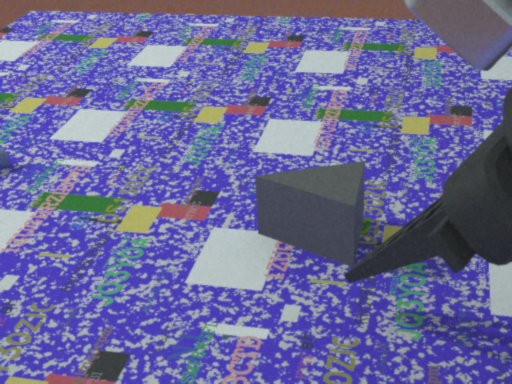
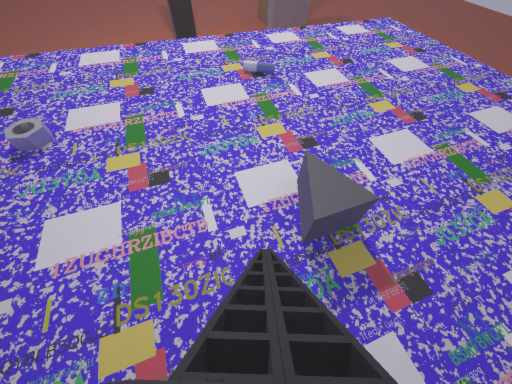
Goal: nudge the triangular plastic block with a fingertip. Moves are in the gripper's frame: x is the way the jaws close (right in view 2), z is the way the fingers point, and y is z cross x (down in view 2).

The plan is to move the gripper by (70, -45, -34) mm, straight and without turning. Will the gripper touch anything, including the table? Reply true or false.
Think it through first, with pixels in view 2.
Path of the gripper's tip: (265, 251) to (403, 205)
Height above the table: 20 mm to 75 mm
Nothing is in the way.
Answer: false
